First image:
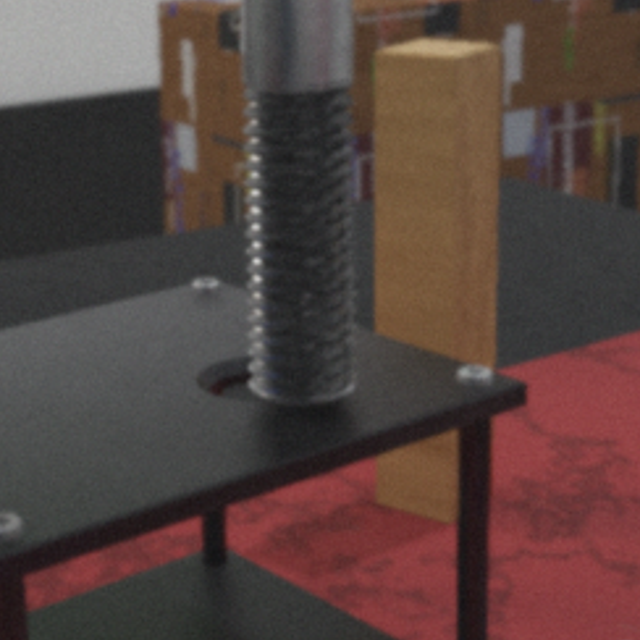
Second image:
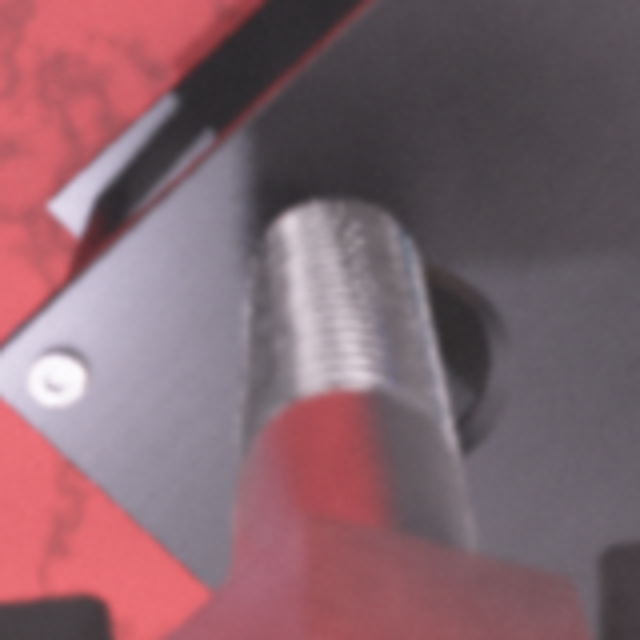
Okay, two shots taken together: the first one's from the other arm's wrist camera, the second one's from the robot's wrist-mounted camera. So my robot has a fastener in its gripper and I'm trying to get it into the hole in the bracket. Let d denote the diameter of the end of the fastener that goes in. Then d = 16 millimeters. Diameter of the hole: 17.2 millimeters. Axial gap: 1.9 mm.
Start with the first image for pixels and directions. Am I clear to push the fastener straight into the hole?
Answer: No. Move the fastener 5.9 mm to the left and 10.4 mm further from the camera. Then guide it straight in.
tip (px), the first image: [302, 389]
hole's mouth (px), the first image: [263, 378]
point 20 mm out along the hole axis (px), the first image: [260, 254]
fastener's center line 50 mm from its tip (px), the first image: [297, 54]
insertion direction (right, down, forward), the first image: [0.05, 0.96, 0.27]
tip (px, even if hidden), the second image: [335, 277]
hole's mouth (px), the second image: [403, 371]
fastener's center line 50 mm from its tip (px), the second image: [351, 517]
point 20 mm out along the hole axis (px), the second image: [417, 458]
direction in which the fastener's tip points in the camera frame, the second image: [-0.09, -0.18, 0.98]
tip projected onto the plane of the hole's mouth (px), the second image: [334, 270]
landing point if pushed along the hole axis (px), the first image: [303, 400]
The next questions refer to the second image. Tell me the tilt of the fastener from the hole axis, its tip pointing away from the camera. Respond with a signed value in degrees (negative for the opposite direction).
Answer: 0.0
